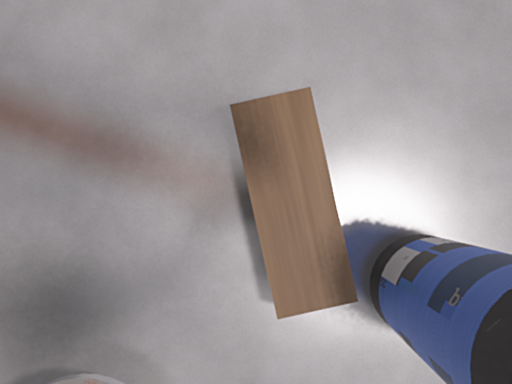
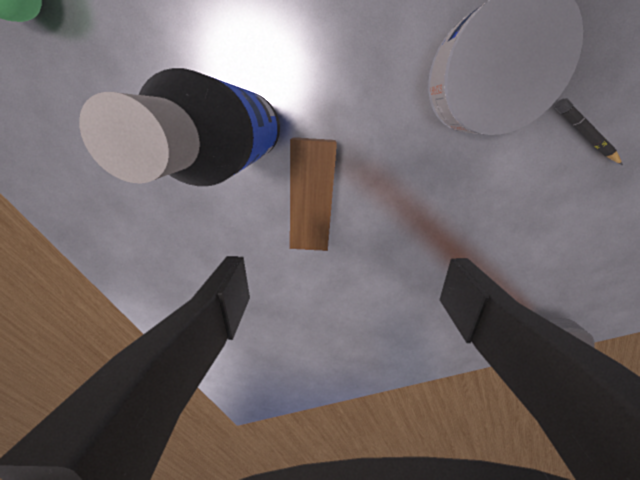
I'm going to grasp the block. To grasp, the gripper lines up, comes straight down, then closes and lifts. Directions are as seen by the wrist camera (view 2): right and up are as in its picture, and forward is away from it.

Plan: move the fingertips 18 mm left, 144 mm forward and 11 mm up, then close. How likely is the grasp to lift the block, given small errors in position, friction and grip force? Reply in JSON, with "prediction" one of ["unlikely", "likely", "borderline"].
{"prediction": "likely"}

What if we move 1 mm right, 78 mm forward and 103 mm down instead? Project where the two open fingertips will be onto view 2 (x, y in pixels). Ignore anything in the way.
(279, 396) and (393, 397)

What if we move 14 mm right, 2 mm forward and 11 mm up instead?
(278, 253) and (473, 254)

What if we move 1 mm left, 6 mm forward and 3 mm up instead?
(248, 270) and (436, 271)

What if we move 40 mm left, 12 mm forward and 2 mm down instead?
(175, 278) and (351, 280)
